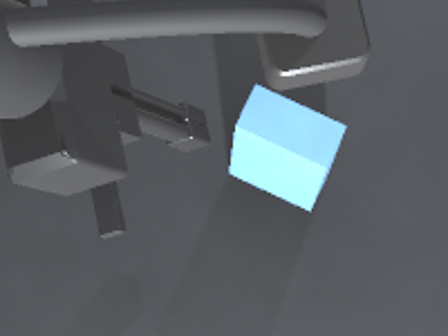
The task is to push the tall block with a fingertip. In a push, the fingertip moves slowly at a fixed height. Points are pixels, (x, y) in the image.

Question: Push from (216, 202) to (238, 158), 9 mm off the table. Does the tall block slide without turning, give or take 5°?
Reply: No.
